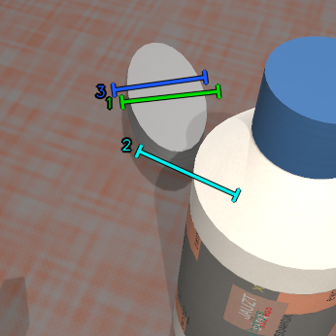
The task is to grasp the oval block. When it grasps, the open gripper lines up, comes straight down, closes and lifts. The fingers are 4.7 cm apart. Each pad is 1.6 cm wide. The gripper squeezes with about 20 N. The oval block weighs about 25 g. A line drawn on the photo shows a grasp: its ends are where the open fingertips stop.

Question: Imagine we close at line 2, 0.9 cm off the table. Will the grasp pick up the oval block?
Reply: No.
